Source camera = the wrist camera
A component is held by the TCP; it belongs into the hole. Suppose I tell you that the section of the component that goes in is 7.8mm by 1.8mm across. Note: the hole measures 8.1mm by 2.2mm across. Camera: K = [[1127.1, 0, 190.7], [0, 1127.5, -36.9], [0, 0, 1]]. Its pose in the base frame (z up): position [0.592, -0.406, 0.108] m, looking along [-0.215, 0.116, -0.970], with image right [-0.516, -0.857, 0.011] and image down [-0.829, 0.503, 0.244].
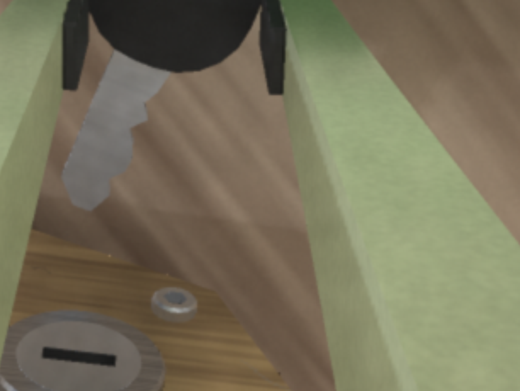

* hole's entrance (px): (79, 357)
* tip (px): (82, 204)
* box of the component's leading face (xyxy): [73, 198, 91, 211]
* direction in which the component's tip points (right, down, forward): [-0.38, 0.89, 0.23]

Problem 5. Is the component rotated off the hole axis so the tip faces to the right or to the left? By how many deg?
left, 14°

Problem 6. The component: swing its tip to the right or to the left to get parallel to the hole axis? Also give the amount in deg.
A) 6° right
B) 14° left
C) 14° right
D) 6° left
C

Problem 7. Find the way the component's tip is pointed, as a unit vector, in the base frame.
[-0.59, 0.80, -0.01]

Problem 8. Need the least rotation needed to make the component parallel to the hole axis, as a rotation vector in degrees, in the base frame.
[0, 1, 14]

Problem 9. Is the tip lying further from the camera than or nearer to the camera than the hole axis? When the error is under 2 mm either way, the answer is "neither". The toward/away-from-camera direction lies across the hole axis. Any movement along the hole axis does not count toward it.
further

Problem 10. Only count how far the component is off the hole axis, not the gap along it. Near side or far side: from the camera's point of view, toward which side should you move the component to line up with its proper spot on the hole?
Near side

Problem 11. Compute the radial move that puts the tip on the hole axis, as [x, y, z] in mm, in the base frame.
[-1.5, -1.8, 21.5]

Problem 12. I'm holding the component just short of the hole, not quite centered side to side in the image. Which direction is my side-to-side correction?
Rightward.

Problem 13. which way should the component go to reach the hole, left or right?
right

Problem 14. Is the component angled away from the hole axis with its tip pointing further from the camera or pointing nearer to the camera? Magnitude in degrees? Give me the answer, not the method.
further, 1°

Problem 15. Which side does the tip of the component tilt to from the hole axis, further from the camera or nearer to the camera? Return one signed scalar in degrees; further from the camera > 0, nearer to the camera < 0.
+1
